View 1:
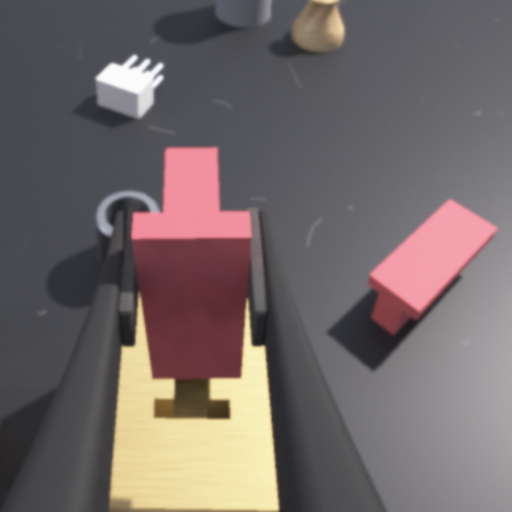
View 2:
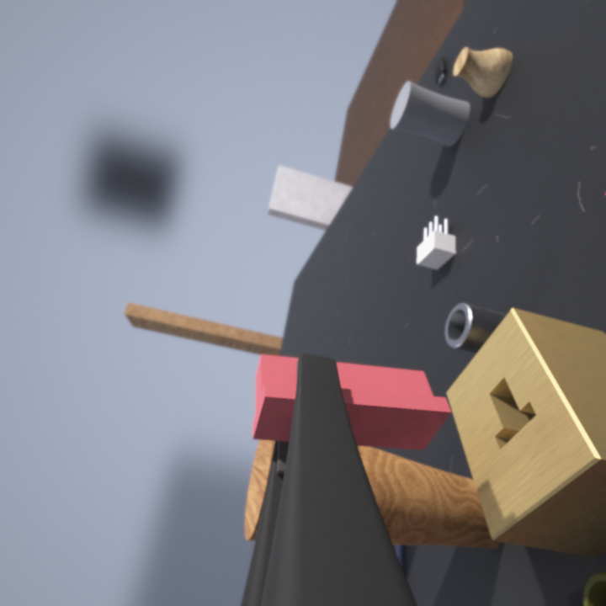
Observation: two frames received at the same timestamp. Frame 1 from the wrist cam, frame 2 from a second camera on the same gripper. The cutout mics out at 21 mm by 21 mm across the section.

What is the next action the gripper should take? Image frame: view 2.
Swing the gripped peg's tail end 6 degrees up in the image, pivoting on its tip. Shift the gripped peg 4.8 mm up in the image and 4.6 mm away from the camera. Then push it straight in.
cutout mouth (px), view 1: (192, 381)
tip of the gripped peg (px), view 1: (196, 336)
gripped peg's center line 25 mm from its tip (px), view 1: (194, 281)
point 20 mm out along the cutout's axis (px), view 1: (194, 341)
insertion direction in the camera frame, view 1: [-0.03, 0.79, 0.61]
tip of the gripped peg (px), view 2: (426, 404)
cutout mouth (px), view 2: (506, 408)
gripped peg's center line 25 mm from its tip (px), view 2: (356, 398)
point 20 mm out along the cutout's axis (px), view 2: (456, 396)
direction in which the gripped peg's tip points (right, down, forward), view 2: [0.97, 0.13, 0.21]
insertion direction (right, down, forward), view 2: [0.96, 0.23, 0.16]
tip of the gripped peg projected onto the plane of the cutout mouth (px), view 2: (513, 423)
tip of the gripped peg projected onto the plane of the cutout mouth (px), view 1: (192, 405)
